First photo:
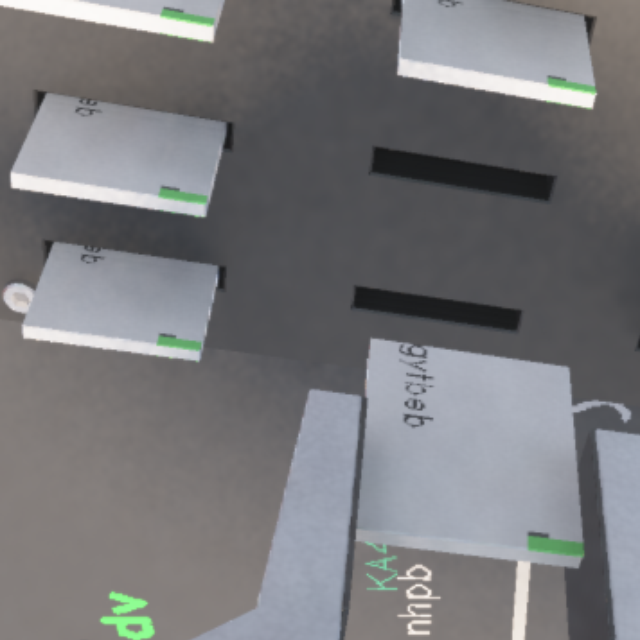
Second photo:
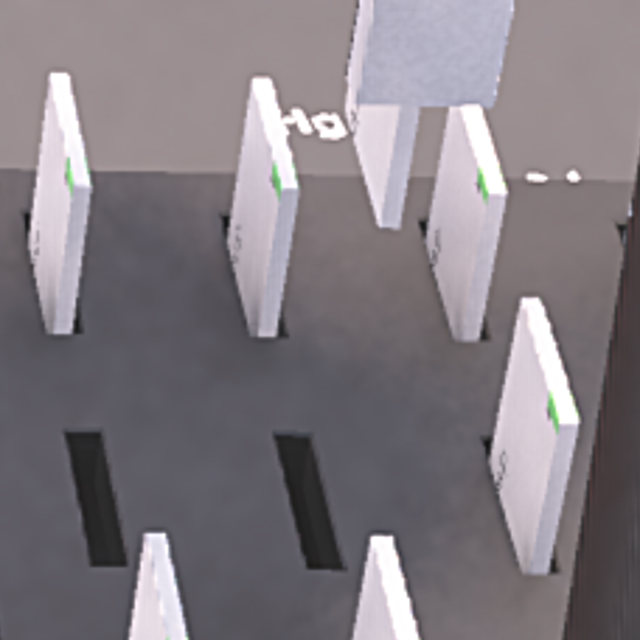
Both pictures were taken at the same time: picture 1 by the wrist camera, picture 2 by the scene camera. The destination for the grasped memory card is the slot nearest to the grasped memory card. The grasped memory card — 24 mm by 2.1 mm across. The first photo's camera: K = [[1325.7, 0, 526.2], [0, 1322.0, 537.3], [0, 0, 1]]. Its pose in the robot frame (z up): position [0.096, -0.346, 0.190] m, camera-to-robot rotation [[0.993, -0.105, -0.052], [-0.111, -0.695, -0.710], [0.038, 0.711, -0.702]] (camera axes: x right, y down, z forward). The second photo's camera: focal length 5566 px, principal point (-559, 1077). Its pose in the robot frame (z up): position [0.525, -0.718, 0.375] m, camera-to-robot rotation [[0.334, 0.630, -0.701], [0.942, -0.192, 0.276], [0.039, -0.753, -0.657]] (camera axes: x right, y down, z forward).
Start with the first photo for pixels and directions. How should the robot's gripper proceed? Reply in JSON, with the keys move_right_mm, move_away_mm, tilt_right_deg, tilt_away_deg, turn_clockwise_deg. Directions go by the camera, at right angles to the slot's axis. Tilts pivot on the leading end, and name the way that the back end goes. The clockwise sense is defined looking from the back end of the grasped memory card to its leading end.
{"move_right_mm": -0.5, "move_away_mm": 0.4, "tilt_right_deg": 1, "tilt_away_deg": 0, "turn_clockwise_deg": 0}
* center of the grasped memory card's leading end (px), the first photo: (469, 358)
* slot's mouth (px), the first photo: (463, 175)
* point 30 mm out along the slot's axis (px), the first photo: (464, 297)
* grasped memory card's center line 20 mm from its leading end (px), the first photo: (469, 470)
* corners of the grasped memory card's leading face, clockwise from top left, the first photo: (371, 337), (568, 366), (565, 379), (368, 351)
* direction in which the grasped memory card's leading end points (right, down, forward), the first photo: [-0.03, -0.71, 0.70]
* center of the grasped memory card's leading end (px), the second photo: (371, 169)
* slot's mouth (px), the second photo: (309, 499)
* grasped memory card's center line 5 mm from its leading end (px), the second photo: (378, 128)
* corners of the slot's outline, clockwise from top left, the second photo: (275, 432), (310, 433), (344, 568), (307, 568)
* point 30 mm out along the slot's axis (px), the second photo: (348, 271)
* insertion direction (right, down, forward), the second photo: [-0.04, 0.75, 0.66]
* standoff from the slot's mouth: 43.1 mm
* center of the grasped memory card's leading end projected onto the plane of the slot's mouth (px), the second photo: (313, 502)
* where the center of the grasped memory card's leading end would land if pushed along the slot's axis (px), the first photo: (467, 173)
